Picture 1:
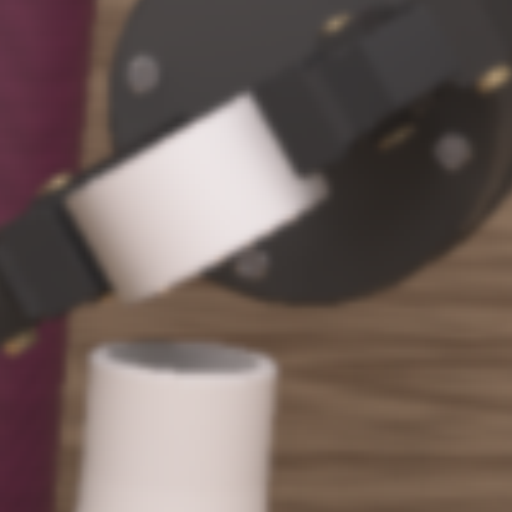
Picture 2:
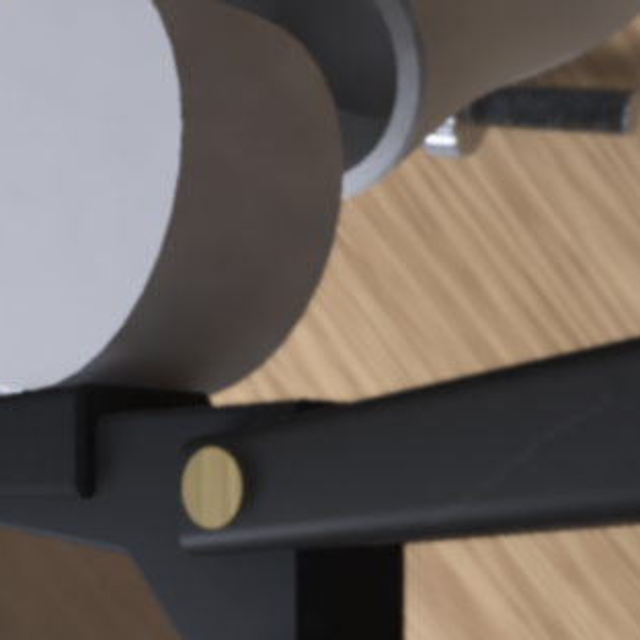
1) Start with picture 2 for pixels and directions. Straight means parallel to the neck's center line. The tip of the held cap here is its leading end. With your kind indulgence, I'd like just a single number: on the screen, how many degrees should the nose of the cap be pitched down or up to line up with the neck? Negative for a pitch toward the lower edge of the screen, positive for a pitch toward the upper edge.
+34°
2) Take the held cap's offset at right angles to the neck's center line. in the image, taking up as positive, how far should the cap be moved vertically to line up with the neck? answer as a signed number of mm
+4.5 mm
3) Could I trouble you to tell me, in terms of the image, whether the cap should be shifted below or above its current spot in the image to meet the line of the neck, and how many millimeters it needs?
Above, 4.5 mm
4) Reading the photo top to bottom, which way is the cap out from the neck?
Toward the bottom
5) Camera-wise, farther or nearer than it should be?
Farther
